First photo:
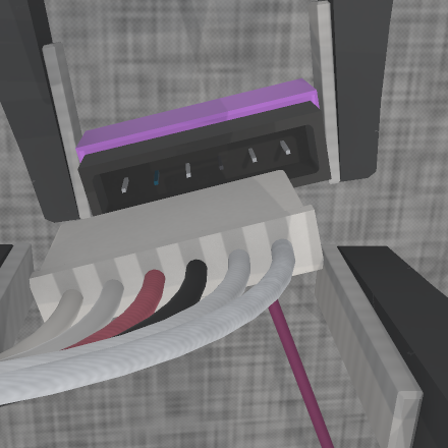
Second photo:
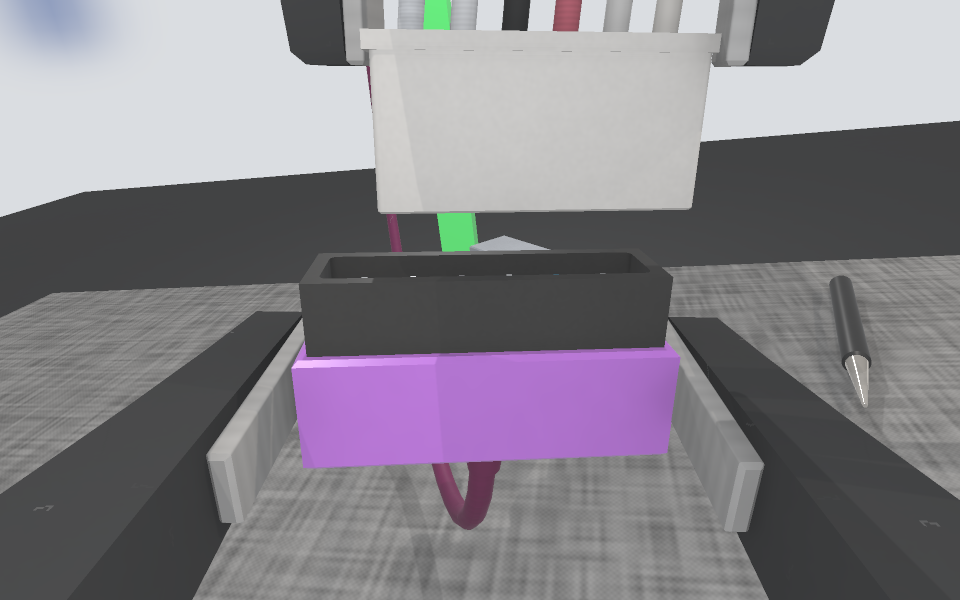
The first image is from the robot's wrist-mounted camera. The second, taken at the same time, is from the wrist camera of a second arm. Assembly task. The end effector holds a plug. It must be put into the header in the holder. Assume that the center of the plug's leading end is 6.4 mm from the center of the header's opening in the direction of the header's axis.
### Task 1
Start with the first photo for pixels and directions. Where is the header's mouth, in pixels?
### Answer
(205, 174)
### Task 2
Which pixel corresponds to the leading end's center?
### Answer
(175, 219)
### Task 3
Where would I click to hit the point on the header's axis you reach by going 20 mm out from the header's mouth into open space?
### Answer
(211, 216)
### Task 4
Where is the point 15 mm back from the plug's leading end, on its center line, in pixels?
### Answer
(175, 257)
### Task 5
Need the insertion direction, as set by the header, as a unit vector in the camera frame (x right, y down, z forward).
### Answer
[-0.01, -0.40, 0.92]
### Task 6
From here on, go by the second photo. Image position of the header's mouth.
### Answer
(485, 264)
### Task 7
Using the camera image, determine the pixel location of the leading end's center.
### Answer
(533, 205)
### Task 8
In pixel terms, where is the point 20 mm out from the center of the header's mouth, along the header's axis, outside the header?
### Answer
(487, 93)
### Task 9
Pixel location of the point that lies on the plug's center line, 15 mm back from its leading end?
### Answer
(537, 80)
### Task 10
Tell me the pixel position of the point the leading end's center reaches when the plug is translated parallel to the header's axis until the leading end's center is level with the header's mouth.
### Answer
(531, 253)
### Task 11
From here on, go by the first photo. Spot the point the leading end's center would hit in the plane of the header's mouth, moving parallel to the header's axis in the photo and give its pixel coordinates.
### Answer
(175, 206)
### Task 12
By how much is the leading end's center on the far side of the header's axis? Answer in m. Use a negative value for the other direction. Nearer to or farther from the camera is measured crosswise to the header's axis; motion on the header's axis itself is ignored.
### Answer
0.0057
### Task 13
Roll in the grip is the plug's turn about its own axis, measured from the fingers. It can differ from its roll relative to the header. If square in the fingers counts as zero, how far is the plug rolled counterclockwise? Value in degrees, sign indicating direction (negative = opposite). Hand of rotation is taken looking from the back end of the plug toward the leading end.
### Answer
15.1
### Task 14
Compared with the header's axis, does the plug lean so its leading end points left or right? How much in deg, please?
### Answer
0.0°
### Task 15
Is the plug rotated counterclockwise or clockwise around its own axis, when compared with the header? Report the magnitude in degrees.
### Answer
counterclockwise, 1.1°
